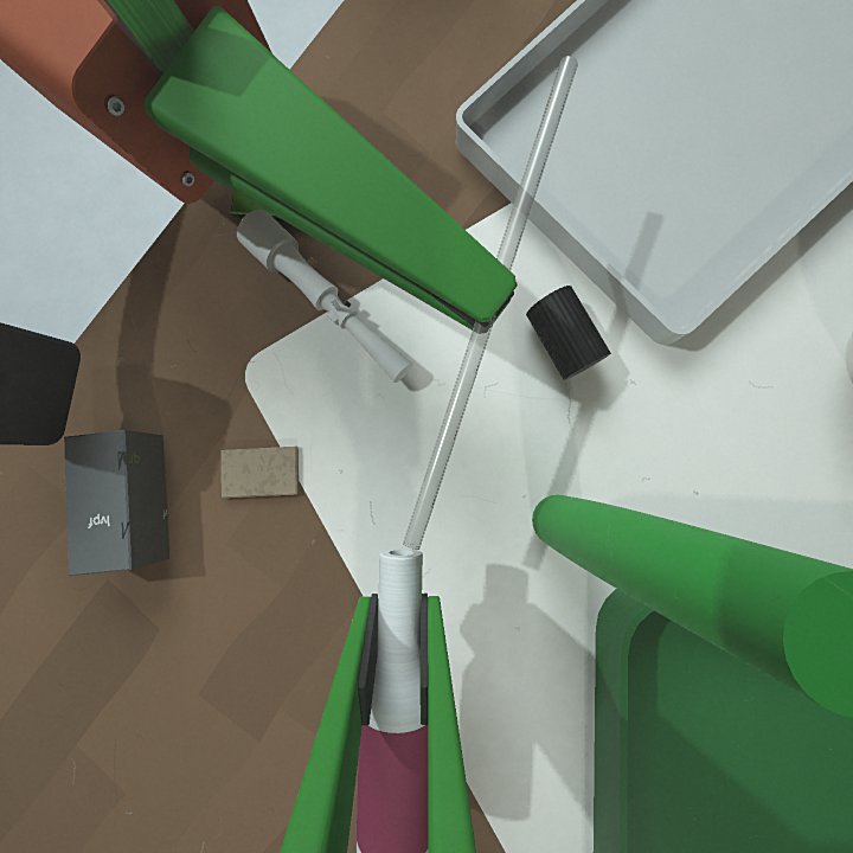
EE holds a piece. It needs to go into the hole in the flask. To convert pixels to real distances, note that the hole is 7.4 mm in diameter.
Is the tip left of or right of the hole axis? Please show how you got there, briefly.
Tip at (411, 546), hole at (401, 552)
Gap along the axis ≈ 3.6 mm
Pushed straight in, it lands at (410, 558)
Its miss has a component of 9.7 px right
Scale that way ≈ 3.3 px/mm
Offset = 9.7 / 3.3 = 2.9 mm
Final answer: right
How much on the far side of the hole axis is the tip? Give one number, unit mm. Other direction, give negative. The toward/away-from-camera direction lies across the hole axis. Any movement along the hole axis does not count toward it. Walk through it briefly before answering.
Tip at (411, 546), hole at (401, 552)
Gap along the axis ≈ 3.6 mm
Pushed straight in, it lands at (410, 558)
Its miss has a component of 5.6 px towards the camera
Scale that way ≈ 0.82 px/mm
Offset = 5.6 / 0.82 = 6.8 mm
Final answer: -6.8
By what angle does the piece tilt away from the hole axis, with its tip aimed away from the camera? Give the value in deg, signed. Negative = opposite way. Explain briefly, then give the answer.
If it were straight, the piece would be seen about 77° from end-on
It's seen about 77° from end-on
Its rear end leans 77 - 77 = 0°
Final answer: 0
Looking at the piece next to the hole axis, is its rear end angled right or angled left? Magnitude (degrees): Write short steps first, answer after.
Tip at (411, 546)
50 mm back along its center line: (463, 385)
If it were straight, that would be at (415, 377)
The difference has a component of 48.5 px right
At about 3.36 px/mm, that's 48.5 / 3.36 = 14.4 mm
Its rear end leans asin(14.4 / 50) = 17° that way, so its tip points left
Final answer: right, 17°
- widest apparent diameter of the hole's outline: 24 px
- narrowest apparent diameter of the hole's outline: 6 px
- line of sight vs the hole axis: 76°
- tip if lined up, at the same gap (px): (401, 541)
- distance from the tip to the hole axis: 7.5 mm
